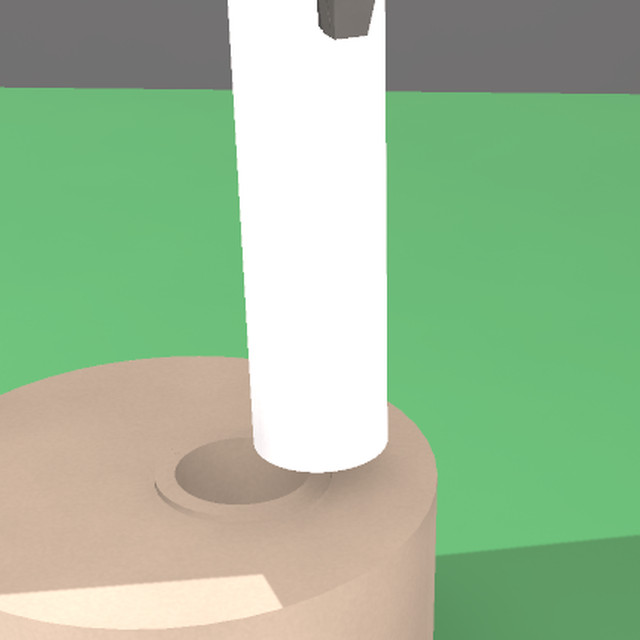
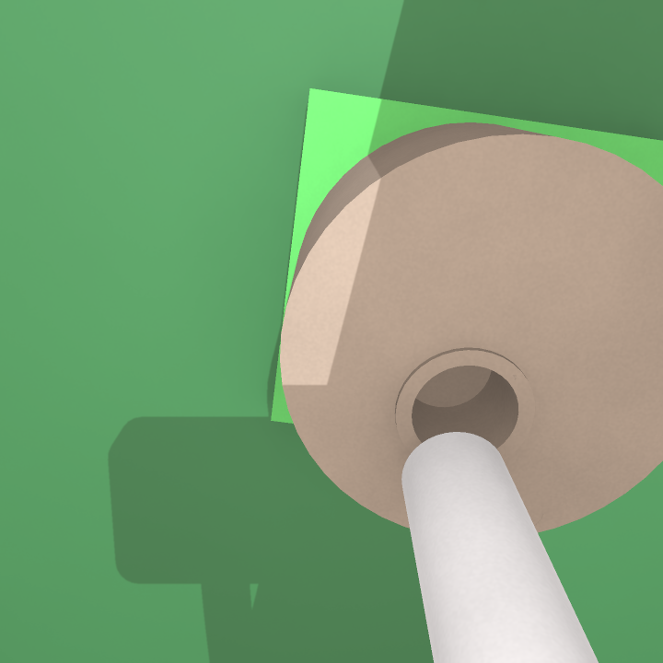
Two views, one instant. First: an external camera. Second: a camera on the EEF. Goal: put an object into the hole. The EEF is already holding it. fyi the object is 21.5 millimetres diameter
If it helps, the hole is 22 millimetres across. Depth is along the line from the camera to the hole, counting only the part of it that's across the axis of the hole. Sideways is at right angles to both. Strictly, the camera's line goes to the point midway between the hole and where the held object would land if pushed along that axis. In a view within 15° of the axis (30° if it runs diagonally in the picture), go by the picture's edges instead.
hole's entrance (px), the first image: (242, 469)
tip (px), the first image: (320, 439)
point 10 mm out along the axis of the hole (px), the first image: (239, 414)
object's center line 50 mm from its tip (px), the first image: (310, 130)
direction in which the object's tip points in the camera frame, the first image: [0.05, 0.85, 0.53]
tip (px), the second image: (453, 477)
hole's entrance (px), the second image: (465, 414)
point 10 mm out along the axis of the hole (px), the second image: (474, 439)
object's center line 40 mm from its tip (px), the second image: (502, 632)
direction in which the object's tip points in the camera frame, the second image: [0.00, -0.35, 0.94]
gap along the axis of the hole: 4.1 mm
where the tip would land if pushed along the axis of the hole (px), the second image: (450, 466)
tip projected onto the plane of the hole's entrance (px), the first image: (321, 461)

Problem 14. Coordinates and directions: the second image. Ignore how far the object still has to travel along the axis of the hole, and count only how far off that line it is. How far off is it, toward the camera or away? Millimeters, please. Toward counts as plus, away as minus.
-11.1 mm

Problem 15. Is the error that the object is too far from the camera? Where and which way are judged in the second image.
Yes

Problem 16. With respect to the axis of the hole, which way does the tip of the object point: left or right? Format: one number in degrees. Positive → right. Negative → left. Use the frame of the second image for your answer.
-1

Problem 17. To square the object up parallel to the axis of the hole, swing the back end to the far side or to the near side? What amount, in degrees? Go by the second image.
0°

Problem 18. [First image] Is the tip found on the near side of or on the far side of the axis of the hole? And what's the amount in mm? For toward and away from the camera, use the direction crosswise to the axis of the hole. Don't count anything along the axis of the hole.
far side, 1.8 mm

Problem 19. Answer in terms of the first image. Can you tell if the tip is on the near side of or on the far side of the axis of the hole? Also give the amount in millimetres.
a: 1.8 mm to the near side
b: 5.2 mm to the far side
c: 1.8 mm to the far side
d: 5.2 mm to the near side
c
